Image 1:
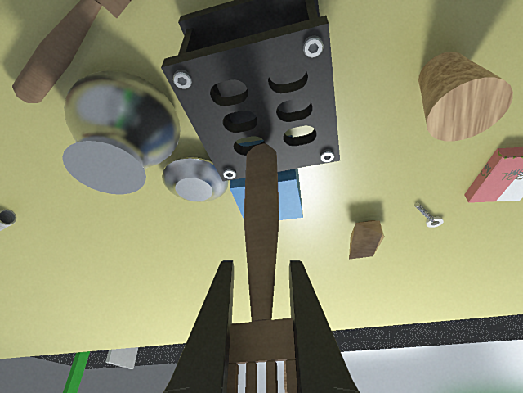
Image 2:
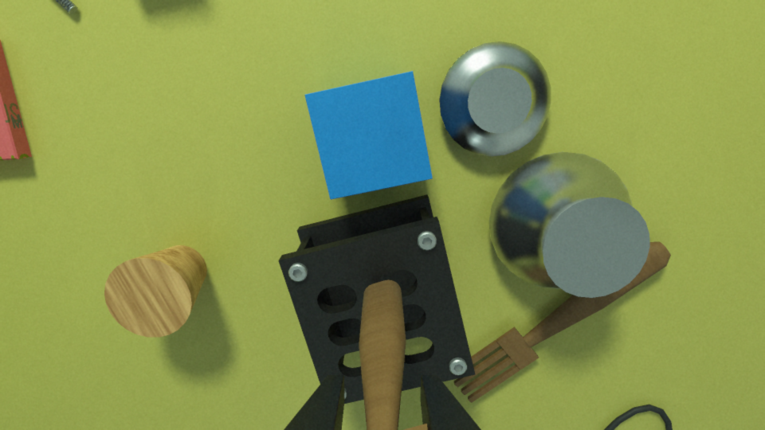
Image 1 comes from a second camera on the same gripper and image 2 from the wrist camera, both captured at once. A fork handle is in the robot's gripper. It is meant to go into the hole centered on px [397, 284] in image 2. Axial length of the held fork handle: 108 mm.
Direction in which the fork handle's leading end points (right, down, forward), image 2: [0.00, -0.26, 0.97]
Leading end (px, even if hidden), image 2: (382, 288)
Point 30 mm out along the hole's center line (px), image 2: (400, 327)
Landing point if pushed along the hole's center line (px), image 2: (382, 286)
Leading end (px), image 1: (261, 149)
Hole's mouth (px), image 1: (249, 146)

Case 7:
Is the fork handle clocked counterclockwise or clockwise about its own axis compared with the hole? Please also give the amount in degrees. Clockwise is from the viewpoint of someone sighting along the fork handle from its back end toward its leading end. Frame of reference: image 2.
3 deg counterclockwise

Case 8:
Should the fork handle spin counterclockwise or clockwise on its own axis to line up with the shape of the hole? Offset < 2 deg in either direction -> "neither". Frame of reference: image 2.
Clockwise
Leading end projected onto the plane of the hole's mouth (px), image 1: (261, 145)
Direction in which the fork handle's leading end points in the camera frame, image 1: [0.00, -0.79, 0.62]
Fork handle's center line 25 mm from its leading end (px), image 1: (261, 195)

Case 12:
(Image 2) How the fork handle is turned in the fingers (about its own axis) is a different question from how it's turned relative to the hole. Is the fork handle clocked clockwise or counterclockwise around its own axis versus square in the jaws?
Counterclockwise
